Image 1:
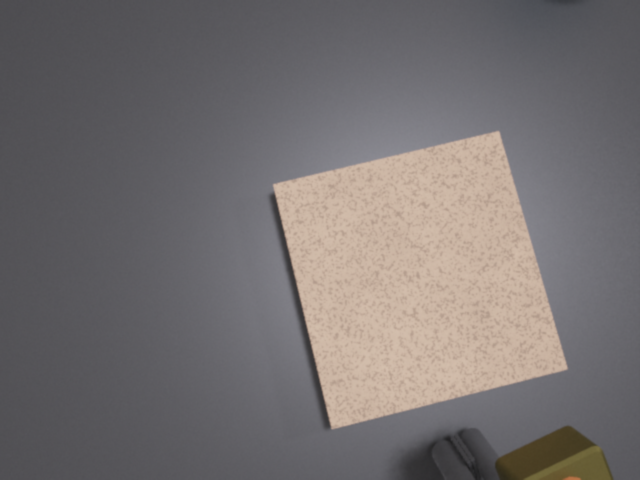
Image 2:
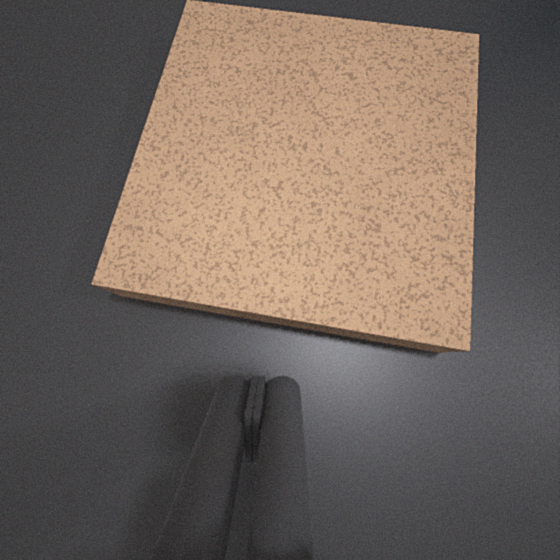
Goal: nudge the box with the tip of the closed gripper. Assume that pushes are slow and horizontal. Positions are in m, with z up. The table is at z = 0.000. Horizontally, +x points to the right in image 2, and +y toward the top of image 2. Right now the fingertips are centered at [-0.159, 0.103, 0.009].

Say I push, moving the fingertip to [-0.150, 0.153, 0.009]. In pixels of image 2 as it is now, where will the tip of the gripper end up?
[283, 270]

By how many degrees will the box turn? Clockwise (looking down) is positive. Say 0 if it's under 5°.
0
